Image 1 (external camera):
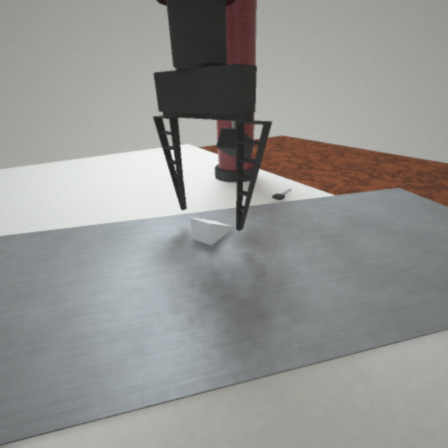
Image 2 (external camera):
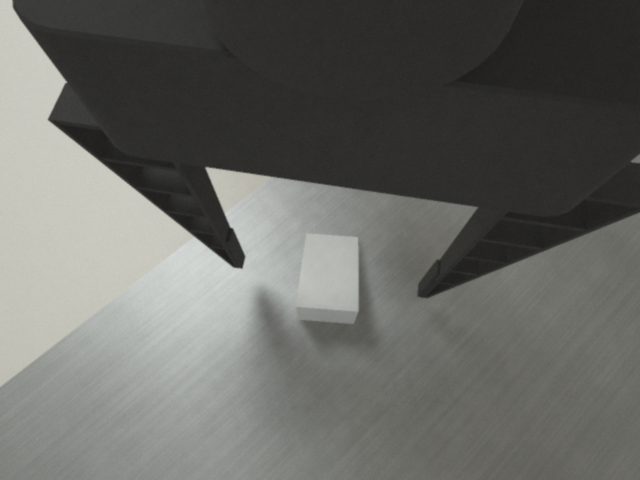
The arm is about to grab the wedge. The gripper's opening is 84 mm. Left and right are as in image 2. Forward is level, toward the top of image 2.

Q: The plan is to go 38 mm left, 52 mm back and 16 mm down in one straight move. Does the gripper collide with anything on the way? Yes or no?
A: No
